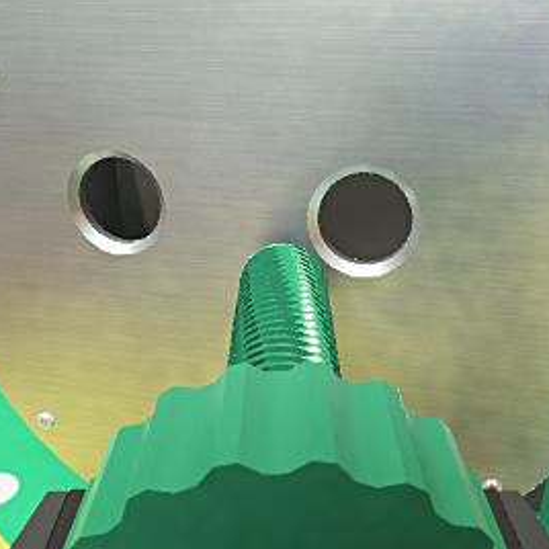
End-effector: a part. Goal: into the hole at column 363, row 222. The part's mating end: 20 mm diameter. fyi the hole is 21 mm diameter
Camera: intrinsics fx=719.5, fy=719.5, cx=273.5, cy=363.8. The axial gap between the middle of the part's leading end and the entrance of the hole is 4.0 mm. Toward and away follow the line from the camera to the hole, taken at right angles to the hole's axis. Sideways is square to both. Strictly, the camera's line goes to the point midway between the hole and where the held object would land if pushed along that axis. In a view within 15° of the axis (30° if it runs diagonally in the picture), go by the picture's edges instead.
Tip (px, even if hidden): (282, 283)
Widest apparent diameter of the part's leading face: 79 px
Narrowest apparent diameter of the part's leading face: 74 px
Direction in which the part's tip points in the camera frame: [0.01, -0.46, 0.89]
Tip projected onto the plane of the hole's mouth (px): (286, 276)
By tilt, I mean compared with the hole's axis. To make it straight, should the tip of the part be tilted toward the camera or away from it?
The tip should be tilted 7.4° toward the camera.
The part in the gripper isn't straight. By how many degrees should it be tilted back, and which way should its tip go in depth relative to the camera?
7.4°, tip toward the camera
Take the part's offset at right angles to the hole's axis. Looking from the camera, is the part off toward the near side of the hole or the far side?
Far side
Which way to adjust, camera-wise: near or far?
Near.
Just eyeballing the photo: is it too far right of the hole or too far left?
It's too far left.
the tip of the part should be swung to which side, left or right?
right
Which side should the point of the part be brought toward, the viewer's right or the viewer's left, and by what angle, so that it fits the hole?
The viewer's right, 11.7°
